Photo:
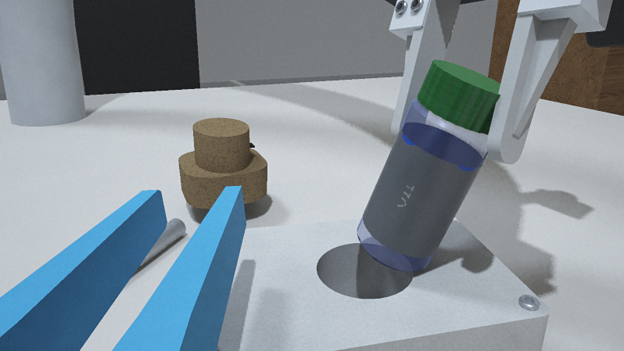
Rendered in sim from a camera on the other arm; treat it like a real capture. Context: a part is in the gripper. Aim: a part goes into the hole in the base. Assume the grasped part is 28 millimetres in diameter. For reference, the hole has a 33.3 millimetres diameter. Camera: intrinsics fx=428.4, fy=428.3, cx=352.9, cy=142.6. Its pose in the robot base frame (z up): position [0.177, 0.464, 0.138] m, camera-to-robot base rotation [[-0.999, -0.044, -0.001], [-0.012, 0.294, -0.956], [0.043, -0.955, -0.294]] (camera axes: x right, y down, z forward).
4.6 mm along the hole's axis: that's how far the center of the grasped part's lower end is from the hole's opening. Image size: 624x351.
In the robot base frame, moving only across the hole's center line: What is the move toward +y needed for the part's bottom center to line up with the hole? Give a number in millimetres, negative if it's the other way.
6.8
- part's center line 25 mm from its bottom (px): [419, 189]

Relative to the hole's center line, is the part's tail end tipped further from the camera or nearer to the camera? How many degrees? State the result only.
5.0° nearer

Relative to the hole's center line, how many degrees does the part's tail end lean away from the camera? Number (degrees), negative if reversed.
-5.0

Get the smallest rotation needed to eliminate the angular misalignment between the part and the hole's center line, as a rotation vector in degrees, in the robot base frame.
[6, 18, 0]

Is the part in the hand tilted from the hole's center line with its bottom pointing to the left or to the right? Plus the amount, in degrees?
18.0° left

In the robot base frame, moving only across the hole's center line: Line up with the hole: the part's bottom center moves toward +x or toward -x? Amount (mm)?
9.4 mm +x
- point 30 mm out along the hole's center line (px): [369, 187]

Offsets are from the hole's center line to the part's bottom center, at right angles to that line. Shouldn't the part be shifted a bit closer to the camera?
Yes

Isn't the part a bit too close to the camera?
No
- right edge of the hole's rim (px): [413, 272]

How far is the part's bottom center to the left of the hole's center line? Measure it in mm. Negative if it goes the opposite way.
-8.8

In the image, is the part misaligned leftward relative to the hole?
No

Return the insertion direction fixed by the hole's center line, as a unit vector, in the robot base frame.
[0.00, 0.00, -1.00]
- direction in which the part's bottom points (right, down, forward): [-0.34, 0.86, 0.38]

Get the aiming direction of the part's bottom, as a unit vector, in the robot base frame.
[0.30, -0.11, -0.95]
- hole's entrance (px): [364, 268]
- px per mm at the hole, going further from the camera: 1.7
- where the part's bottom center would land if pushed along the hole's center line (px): [390, 258]
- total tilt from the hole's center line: 18.7°
